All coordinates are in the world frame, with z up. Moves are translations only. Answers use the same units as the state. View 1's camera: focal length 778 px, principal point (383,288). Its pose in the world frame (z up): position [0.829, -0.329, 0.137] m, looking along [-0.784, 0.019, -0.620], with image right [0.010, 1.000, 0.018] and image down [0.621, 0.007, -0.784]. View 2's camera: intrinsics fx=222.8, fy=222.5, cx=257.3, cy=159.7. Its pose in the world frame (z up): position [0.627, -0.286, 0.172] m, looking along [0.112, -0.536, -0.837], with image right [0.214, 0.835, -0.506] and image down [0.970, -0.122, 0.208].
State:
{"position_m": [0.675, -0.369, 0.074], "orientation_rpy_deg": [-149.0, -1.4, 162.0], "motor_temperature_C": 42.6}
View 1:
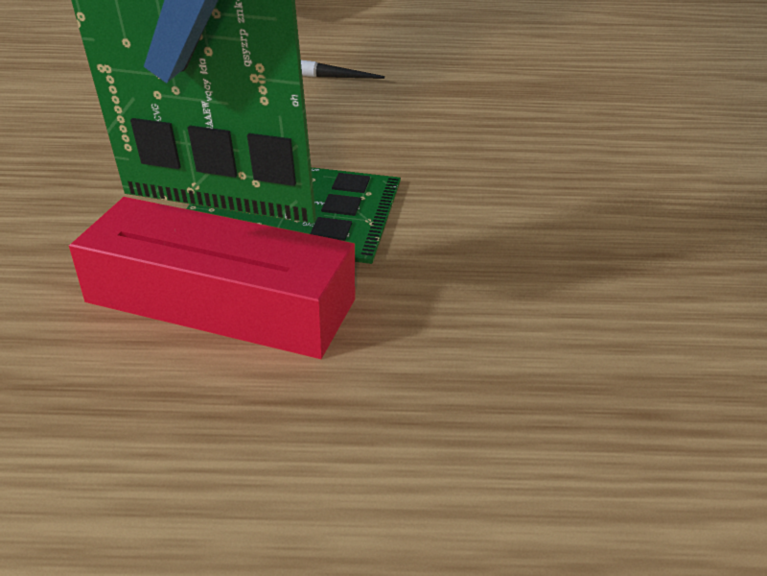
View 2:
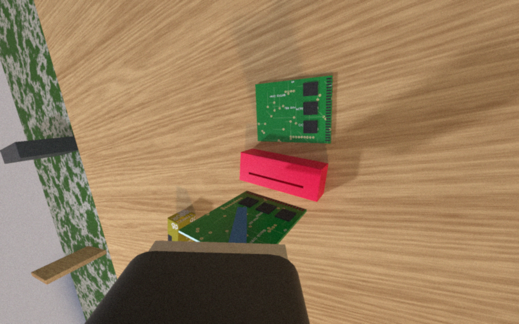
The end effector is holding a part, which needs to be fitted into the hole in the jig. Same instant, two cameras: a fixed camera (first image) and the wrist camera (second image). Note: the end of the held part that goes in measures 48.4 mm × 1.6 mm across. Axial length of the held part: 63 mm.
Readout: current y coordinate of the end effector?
-0.369 m
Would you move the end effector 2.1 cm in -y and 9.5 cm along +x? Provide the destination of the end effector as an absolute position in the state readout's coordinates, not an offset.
[0.770, -0.390, 0.074]
